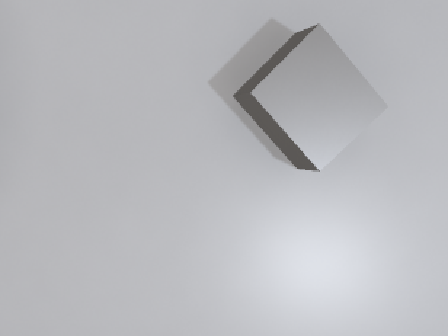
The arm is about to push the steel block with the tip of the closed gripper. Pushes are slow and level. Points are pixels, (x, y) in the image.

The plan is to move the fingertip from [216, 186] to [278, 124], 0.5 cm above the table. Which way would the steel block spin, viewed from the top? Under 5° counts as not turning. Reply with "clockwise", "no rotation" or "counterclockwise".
no rotation
